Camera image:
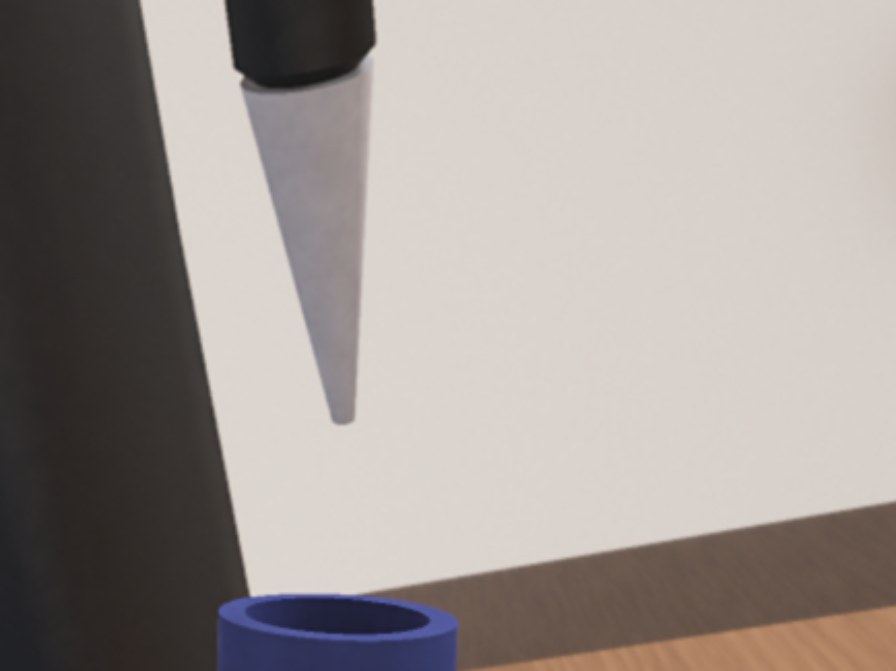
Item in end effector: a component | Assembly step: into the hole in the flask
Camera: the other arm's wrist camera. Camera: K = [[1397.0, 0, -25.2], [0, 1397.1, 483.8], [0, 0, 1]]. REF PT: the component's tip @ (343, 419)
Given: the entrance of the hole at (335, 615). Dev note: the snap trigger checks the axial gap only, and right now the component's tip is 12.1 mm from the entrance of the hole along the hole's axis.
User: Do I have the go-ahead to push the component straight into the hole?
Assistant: Not yet. Swing the component's back end 7° to the right and 25° away from the viewer, pivoting on its leading end. Then slide it straight in.
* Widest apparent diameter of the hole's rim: 185 px
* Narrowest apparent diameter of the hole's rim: 35 px
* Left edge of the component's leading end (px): (331, 420)
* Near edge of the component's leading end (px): (344, 425)
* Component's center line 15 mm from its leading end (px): (317, 179)
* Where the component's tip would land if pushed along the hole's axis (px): (337, 618)
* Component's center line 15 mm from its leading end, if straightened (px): (351, 162)
